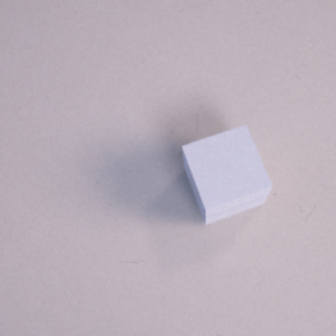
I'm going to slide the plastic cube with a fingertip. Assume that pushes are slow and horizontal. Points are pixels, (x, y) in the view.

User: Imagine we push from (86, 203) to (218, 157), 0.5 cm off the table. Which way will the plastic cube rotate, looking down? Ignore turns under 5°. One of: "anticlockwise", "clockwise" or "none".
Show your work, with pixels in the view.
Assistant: In the view, it goes mostly right.
The center of mass is at (225, 176). Projected to the push's height, it's at (224, 182).
The push's line passes above the center of mass.
Pushing right, above the center of mass, turns it clockwise.
Answer: clockwise
